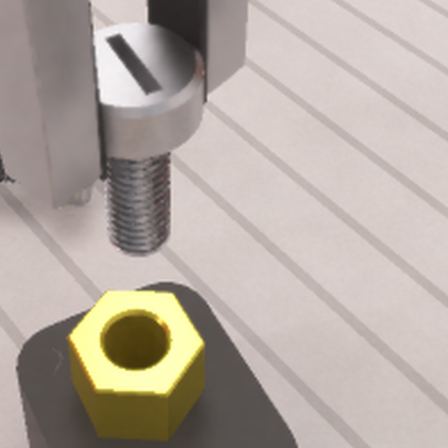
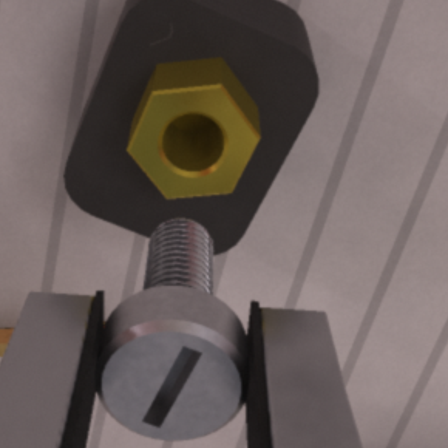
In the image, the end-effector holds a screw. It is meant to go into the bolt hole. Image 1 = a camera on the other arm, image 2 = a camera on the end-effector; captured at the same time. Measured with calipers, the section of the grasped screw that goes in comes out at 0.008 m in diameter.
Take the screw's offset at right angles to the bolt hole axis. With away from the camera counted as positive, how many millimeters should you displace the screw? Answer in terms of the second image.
-2.2 mm
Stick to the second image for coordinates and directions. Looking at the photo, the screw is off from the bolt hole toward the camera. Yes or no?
No
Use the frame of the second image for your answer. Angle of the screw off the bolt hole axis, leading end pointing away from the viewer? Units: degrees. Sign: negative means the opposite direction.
0
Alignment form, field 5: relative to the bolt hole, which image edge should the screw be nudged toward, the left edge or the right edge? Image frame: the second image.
Right edge
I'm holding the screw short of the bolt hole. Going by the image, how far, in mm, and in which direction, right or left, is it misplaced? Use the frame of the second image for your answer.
0.8 mm, left
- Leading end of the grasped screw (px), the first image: (139, 233)
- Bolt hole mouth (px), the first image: (135, 339)
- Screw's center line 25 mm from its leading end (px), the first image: (133, 81)
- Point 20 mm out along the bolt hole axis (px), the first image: (131, 246)
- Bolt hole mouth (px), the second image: (193, 144)
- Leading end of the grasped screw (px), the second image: (181, 245)
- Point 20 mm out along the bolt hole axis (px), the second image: (189, 210)
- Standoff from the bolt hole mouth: 25.0 mm
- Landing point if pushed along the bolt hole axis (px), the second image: (186, 158)
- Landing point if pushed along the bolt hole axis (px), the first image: (143, 351)
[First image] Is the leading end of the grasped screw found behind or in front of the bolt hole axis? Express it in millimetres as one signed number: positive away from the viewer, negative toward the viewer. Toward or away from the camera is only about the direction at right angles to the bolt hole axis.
-2.1
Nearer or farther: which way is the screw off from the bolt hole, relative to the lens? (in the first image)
Nearer
